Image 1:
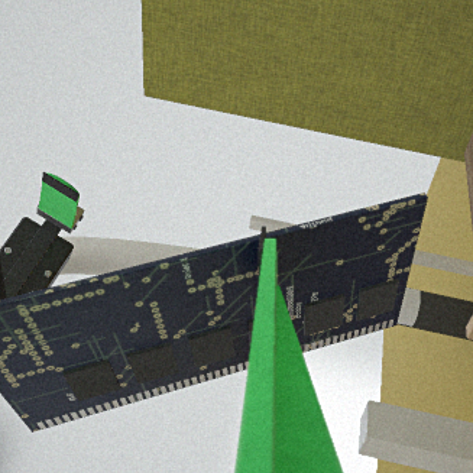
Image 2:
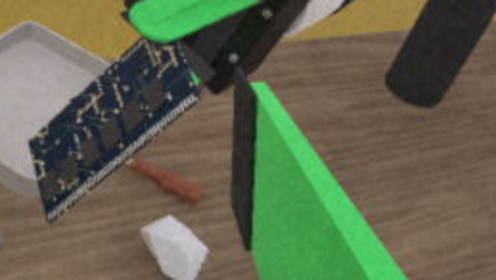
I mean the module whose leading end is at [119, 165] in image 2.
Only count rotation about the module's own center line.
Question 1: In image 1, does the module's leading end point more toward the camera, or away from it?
away

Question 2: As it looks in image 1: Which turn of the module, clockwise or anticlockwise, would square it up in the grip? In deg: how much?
18.0° clockwise

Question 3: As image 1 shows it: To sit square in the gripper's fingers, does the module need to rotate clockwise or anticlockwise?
clockwise
